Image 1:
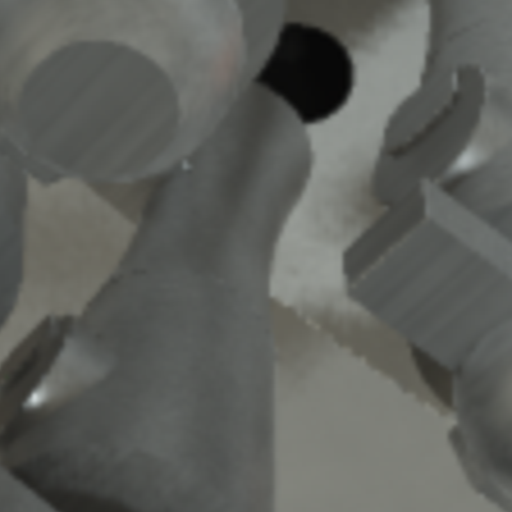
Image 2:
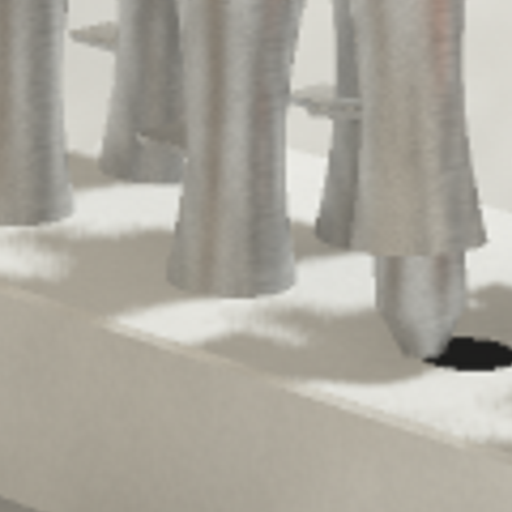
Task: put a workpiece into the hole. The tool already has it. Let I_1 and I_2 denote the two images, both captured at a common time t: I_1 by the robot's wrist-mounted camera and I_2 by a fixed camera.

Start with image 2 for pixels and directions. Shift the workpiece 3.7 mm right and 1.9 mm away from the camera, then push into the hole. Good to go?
Not yet. Swing the workpiece's tail end 5° right and 8° towards the camera, pivoting on its leading end. Then make that move, and guide it straight in.
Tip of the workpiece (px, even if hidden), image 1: (243, 100)
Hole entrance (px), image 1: (294, 75)
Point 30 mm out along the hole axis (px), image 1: (297, 343)
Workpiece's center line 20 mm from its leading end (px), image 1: (209, 228)
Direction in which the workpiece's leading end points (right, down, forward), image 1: [0.17, -0.28, 0.94]
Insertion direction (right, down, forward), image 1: [0.08, -0.42, 0.91]
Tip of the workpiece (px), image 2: (423, 353)
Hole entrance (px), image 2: (468, 354)
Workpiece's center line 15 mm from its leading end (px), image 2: (415, 177)
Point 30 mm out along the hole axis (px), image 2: (484, 10)
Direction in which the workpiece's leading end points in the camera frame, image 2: [0.05, 0.99, 0.15]
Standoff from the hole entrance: 0.5 mm
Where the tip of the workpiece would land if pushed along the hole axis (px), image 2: (423, 359)
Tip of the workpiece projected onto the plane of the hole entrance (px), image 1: (243, 96)
